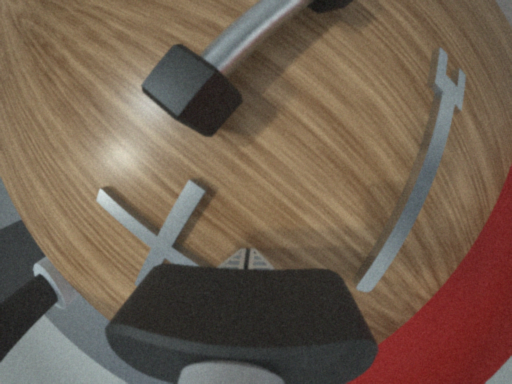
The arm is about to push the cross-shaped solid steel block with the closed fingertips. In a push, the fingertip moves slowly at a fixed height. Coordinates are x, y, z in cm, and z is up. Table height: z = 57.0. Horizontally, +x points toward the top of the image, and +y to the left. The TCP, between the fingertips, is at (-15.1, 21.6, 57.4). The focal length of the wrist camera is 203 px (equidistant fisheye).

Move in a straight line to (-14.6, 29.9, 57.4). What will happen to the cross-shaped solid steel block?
It slides along with almost no turn.

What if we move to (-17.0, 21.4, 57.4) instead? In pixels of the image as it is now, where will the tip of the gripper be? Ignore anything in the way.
(250, 272)

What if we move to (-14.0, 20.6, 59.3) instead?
(260, 253)
